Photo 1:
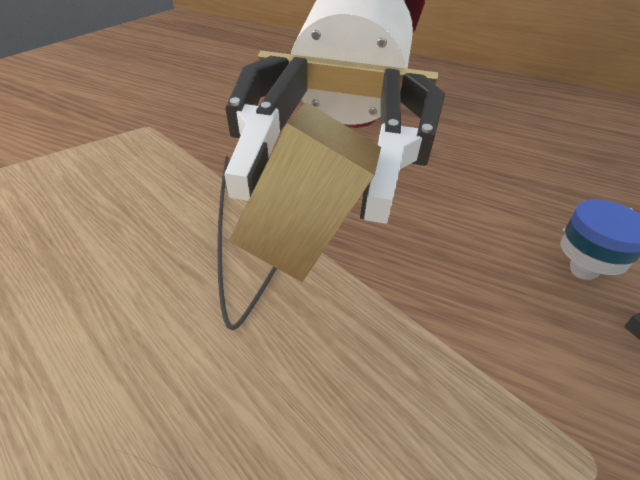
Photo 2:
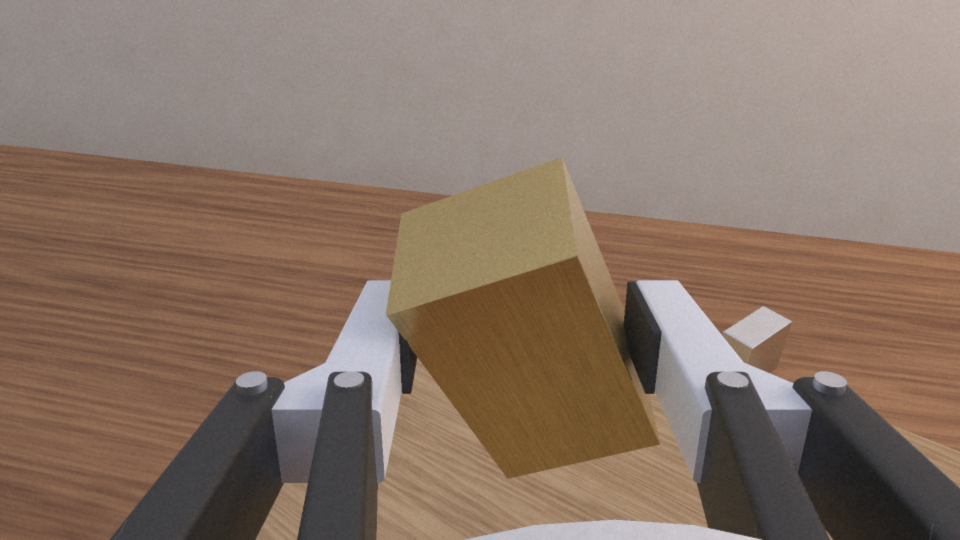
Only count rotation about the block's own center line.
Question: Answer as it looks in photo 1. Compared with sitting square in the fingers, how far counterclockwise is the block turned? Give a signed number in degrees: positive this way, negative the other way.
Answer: -23.3
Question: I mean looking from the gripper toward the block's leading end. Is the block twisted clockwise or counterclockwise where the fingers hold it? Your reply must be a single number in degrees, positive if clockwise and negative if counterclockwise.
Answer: -23.3
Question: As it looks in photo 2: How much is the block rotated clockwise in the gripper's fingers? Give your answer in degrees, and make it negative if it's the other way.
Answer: -23.3
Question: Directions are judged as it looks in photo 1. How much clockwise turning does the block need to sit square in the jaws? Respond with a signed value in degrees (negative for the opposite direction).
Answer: -23.3
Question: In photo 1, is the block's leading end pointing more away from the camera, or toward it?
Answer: Toward
